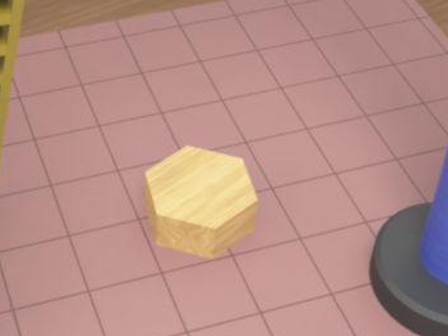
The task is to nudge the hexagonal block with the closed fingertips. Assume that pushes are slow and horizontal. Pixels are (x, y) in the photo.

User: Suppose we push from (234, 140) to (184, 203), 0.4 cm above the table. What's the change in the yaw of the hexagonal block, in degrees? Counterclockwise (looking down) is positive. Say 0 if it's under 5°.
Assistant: 33
